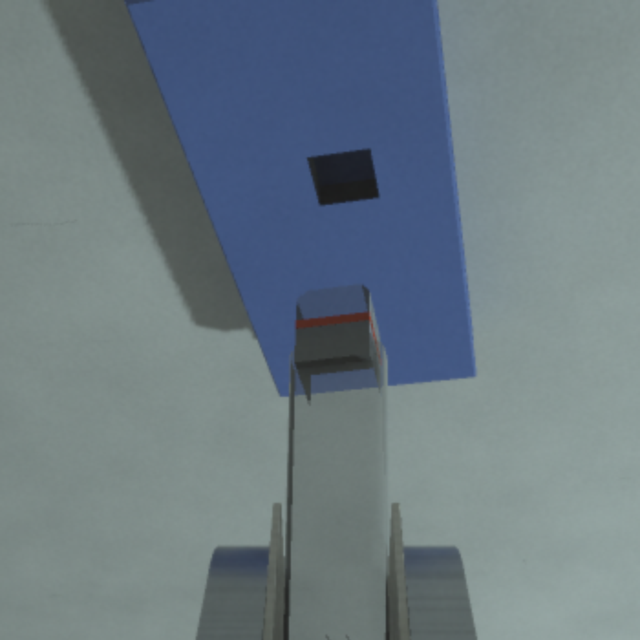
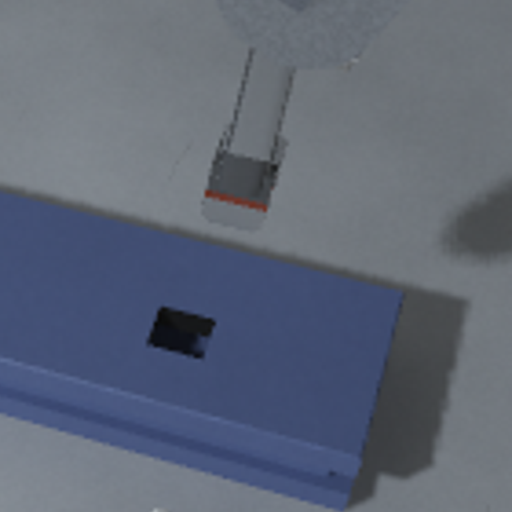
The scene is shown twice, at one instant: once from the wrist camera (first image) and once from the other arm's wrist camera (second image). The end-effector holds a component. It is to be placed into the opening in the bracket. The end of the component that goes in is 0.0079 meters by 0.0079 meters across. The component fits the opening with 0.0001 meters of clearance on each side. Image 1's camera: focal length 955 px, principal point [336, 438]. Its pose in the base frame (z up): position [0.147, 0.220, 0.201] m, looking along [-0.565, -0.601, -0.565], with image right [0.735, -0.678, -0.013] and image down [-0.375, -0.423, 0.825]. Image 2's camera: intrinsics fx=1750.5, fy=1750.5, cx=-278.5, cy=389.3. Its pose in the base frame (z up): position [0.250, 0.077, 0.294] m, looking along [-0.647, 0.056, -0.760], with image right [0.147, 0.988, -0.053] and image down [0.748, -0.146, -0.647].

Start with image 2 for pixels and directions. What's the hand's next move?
Shift the component 3 mm to the left and 1 mm further from the camera. Then push it straight in.
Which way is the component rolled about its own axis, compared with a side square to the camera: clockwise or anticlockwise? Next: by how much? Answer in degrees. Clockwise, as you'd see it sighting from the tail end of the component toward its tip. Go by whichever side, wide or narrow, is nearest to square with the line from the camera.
4° clockwise
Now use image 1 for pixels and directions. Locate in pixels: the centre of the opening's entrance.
[344, 178]
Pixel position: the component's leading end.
[339, 305]
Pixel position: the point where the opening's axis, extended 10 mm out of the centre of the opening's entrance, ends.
[343, 232]
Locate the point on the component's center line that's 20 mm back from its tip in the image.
[338, 452]
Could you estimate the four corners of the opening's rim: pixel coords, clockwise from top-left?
[306, 157], [370, 148], [380, 197], [319, 206]
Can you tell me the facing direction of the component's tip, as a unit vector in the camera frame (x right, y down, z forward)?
[0.01, -0.82, 0.57]
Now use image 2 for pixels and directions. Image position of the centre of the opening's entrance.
[181, 332]
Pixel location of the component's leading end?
[235, 212]
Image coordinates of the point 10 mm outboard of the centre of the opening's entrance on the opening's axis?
[191, 284]
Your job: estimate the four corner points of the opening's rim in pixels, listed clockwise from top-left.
[160, 305], [216, 320], [202, 359], [145, 344]
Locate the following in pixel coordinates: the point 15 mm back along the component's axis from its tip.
[256, 127]
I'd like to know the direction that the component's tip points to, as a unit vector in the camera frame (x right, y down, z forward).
[0.05, 0.64, 0.77]
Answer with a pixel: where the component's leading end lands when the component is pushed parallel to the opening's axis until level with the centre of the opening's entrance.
[204, 340]
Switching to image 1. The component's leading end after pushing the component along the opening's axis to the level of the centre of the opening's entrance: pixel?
[342, 156]
